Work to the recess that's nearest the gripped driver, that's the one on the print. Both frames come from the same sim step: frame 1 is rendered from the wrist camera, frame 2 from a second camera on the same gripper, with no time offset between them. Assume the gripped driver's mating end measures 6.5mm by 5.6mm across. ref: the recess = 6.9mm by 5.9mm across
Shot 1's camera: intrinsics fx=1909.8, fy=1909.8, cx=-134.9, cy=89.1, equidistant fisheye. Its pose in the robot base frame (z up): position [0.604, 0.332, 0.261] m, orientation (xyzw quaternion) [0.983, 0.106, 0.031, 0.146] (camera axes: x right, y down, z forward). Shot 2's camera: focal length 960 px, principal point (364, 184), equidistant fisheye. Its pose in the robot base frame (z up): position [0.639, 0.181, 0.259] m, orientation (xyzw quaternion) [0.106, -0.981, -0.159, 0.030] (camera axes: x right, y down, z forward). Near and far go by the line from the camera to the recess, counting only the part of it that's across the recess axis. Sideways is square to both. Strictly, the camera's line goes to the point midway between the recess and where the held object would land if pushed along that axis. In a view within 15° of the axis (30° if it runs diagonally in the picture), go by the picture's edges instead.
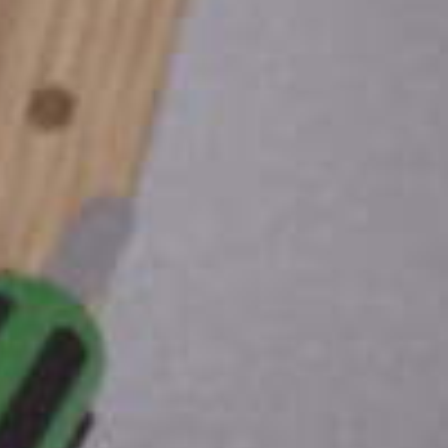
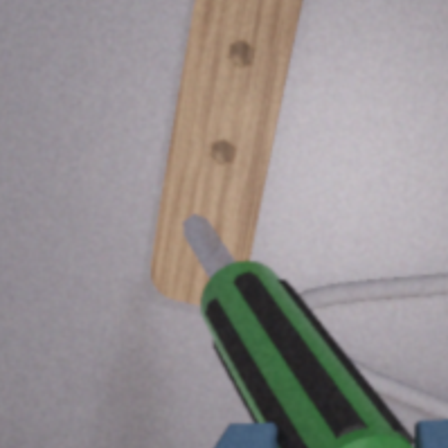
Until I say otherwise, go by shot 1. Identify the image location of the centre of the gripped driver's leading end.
(110, 215)
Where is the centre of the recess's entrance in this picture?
(52, 108)
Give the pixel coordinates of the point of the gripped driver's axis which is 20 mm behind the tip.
(71, 278)
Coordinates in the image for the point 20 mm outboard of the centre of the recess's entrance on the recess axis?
(71, 155)
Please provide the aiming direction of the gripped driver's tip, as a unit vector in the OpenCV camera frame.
[0.32, -0.27, 0.91]
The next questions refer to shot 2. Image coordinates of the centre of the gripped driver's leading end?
(195, 226)
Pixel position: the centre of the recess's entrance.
(221, 153)
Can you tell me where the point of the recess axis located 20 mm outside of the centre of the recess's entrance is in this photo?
(212, 175)
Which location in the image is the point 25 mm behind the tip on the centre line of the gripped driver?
(222, 269)
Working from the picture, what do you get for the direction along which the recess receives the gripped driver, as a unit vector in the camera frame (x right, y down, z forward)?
[-0.03, -0.32, 0.95]
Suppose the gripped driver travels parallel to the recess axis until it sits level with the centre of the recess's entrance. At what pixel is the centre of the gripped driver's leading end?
(220, 162)
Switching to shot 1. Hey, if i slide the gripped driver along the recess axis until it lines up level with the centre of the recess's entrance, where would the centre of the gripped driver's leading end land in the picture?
(57, 90)
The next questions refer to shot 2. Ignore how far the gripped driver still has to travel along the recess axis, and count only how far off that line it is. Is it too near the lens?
No
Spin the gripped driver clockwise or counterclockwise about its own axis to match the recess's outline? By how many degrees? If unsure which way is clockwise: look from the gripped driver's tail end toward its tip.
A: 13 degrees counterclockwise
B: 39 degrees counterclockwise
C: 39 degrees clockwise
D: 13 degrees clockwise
D
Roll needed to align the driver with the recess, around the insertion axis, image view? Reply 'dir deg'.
cw 13
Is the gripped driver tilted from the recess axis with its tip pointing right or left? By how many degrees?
19 degrees left
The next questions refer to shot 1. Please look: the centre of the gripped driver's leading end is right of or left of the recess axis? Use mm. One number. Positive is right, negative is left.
2
